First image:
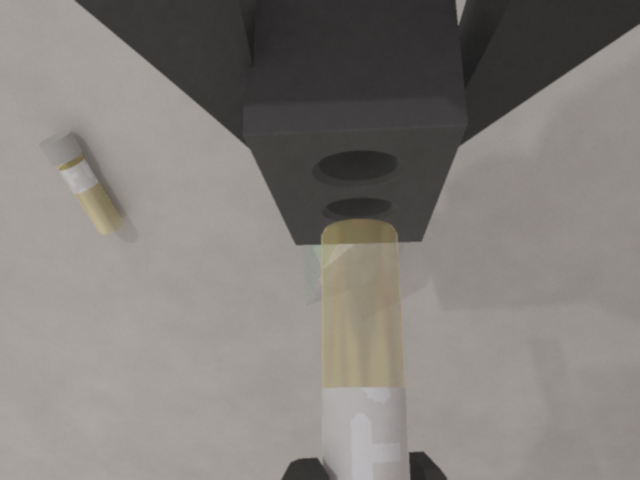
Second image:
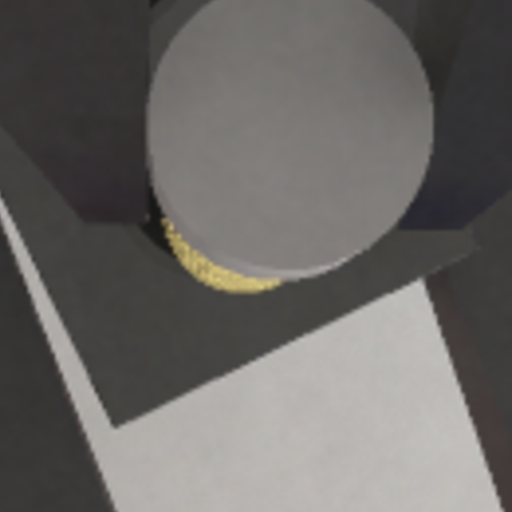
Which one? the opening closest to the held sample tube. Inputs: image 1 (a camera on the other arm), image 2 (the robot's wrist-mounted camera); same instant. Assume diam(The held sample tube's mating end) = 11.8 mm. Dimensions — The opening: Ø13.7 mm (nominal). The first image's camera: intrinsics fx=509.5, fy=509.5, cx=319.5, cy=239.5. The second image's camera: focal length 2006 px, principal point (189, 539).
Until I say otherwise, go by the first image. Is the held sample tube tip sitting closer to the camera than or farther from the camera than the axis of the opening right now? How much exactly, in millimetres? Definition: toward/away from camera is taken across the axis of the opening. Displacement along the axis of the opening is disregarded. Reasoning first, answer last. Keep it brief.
Tip at (358, 229), opening at (358, 171)
Gap along the axis ≈ 11.8 mm
Pushed straight in, it lands at (357, 160)
Its miss has a component of 10.7 px closer to the camera
Scale that way ≈ 2.5 px/mm
Offset = 10.7 / 2.5 = 4.3 mm
Answer: closer, 4.3 mm
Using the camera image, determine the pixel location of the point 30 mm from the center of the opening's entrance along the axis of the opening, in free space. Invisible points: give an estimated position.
(363, 349)
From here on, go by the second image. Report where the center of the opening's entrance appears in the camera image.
(210, 177)
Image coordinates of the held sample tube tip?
(243, 211)
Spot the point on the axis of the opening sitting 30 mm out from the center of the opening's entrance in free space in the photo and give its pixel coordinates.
(225, 127)
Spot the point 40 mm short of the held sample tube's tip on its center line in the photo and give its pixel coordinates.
(279, 145)
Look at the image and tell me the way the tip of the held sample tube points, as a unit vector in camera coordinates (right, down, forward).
[-0.02, -0.07, 1.00]
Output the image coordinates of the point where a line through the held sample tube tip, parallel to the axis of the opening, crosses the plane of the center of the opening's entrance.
(236, 225)
